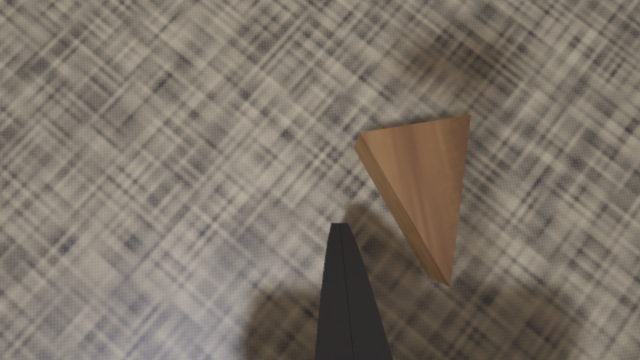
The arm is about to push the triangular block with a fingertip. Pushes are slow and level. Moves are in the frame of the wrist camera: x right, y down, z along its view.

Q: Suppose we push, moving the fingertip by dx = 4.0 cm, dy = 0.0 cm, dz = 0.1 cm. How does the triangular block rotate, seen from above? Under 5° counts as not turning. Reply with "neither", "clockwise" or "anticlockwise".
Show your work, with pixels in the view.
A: The push goes from (338, 230) to (440, 230).
In the view, it goes mostly right.
The center of mass is at (417, 180). Projected to the push's height, it's at (421, 178).
The push's line passes below the center of mass.
Pushing right, below the center of mass, turns it counterclockwise.
Answer: anticlockwise

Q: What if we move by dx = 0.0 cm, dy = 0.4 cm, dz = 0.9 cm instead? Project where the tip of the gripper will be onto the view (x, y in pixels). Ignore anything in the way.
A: (337, 237)

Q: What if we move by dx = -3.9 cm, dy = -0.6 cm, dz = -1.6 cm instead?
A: (230, 217)

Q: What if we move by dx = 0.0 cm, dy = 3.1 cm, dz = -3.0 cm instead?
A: (343, 342)
